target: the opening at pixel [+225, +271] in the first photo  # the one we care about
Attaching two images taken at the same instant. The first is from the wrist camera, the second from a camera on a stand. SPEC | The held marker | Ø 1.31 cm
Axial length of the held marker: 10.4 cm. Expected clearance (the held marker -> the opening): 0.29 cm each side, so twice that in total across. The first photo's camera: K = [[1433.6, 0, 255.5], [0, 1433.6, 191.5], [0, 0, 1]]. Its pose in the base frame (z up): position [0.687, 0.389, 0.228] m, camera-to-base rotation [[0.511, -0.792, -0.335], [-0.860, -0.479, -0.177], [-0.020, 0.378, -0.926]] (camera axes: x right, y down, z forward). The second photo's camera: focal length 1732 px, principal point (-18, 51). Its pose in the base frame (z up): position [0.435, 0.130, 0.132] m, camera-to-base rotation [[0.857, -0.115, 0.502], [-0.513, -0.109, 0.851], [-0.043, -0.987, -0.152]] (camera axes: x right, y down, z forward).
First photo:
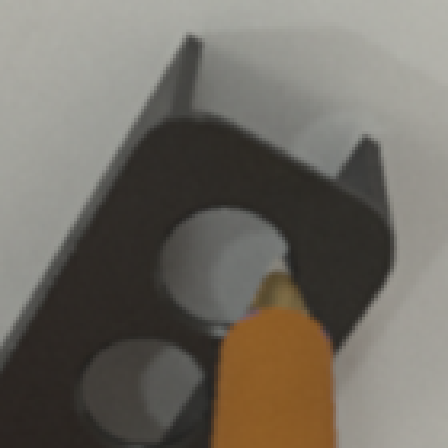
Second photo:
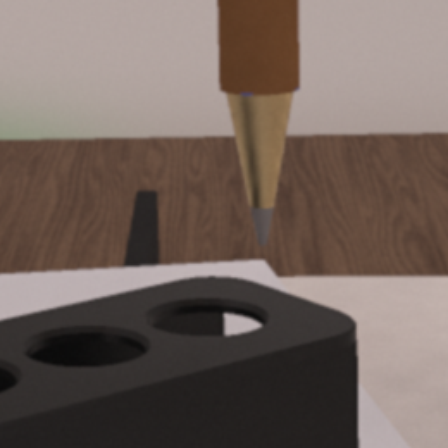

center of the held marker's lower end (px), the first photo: (277, 262)
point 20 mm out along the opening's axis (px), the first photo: (219, 337)
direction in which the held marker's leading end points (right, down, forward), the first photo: [0.02, -0.38, 0.93]
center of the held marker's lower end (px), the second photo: (262, 244)
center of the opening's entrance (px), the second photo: (206, 316)
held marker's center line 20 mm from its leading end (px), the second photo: (260, 126)
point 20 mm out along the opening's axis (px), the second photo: (203, 199)
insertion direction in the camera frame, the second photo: [0.04, 0.99, 0.15]
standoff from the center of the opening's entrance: 11 mm
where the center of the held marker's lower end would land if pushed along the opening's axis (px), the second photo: (263, 309)
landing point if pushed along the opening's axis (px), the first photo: (278, 228)
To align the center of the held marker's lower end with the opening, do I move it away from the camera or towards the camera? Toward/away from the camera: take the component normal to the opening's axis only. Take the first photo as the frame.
away
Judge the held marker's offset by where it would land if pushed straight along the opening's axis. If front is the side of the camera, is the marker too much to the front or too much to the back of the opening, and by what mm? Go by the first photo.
Too much to the front, 7 mm.
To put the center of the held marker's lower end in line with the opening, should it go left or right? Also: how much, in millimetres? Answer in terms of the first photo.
7 mm left
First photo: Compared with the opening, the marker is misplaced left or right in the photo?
Right
